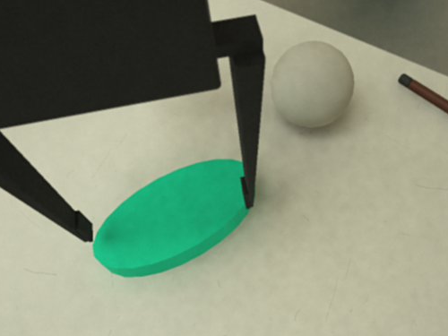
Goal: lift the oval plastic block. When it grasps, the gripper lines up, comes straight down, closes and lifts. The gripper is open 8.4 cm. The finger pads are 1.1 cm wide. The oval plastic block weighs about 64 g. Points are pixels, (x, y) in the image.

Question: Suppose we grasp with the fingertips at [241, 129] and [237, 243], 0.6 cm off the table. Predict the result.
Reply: It slips out as the fingers close.
